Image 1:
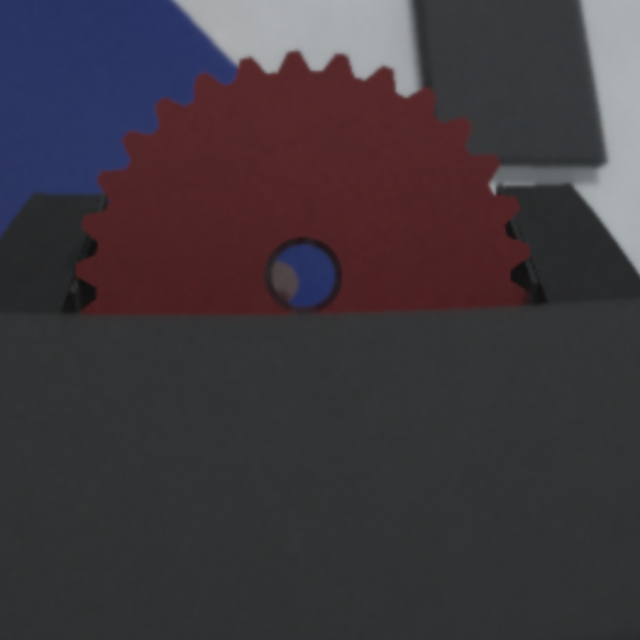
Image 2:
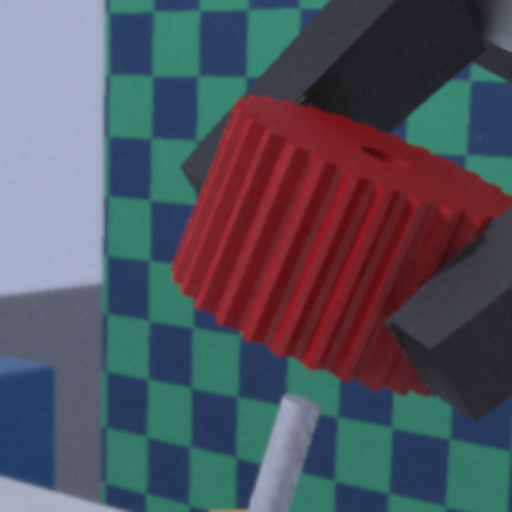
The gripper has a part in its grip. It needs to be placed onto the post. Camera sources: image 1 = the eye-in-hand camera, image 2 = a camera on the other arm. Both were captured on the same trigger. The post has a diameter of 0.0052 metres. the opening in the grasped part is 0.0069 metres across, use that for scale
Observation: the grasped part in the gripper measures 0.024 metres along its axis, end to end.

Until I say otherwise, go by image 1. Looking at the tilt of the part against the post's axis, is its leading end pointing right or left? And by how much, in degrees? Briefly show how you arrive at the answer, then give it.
Leading end at (303, 275)
20 mm back along its center line: (303, 276)
If it were straight, that would be at (333, 272)
The difference has a component of 29.6 px left
At about 10.84 px/mm, that's 29.6 / 10.84 = 2.7 mm
Its rear end leans asin(2.7 / 20) = 8° that way, so its leading end points right
=> right, 8°
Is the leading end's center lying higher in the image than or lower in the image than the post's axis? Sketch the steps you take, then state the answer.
Leading end at (303, 275), post at (276, 283)
Gap along the axis ≈ 10.4 mm
Pushed straight on, it lands at (291, 277)
Its miss has a component of 5.9 px up in the image
Scale that way ≈ 8.32 px/mm
Offset = 5.9 / 8.32 = 0.7 mm
=> higher
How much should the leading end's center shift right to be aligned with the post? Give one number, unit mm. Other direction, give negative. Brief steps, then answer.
Leading end at (303, 275), post at (276, 283)
Gap along the axis ≈ 10.4 mm
Pushed straight on, it lands at (291, 277)
Its miss has a component of 15.3 px right
Scale that way ≈ 8.34 px/mm
Offset = 15.3 / 8.34 = 1.8 mm
=> -1.8
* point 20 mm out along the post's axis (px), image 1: (298, 281)
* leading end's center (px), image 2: (313, 323)
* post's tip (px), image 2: (302, 401)
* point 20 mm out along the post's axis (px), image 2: (347, 258)
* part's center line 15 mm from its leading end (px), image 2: (358, 219)
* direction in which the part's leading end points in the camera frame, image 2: [-0.33, 0.86, 0.38]
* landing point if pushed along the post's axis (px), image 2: (290, 396)
